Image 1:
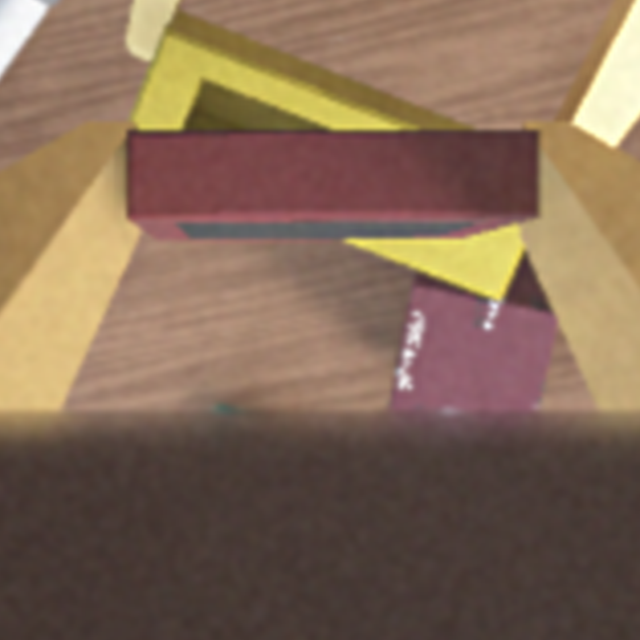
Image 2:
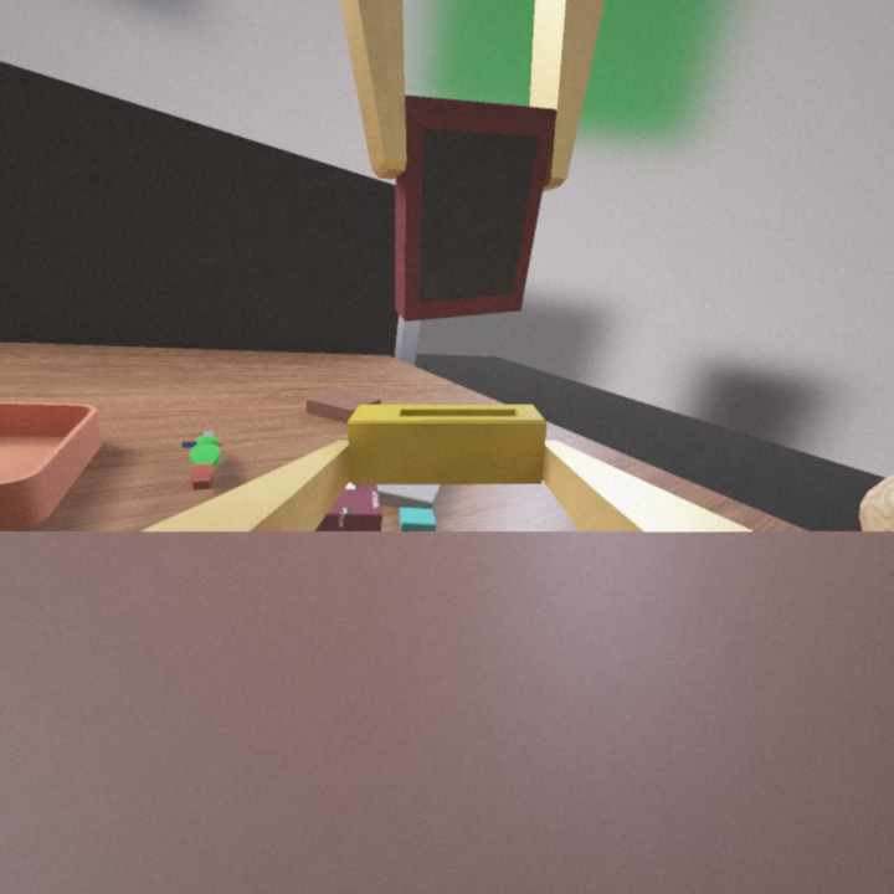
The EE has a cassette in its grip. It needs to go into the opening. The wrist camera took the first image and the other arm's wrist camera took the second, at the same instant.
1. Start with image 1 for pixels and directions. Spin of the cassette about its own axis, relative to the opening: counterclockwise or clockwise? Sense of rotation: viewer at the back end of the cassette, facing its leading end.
Counterclockwise
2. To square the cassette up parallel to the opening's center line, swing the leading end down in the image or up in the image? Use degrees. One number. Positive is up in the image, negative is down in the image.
18
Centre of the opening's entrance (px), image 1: (313, 152)
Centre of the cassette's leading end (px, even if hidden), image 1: (310, 207)
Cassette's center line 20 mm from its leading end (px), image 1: (320, 195)
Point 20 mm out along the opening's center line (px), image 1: (311, 189)
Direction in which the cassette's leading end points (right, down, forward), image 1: [-0.07, 0.10, 0.99]
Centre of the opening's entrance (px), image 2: (458, 412)
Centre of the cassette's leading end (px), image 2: (459, 311)
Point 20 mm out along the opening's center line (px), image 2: (459, 343)
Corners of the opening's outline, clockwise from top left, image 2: (400, 409), (515, 408), (520, 416), (398, 416)
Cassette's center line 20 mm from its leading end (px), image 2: (467, 232)
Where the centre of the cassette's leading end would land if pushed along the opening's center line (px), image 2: (458, 412)
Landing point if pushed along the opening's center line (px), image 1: (313, 152)
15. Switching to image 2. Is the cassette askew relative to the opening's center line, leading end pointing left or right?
Left
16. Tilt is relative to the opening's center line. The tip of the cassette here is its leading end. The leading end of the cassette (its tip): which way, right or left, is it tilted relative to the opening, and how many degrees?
Left, 4°
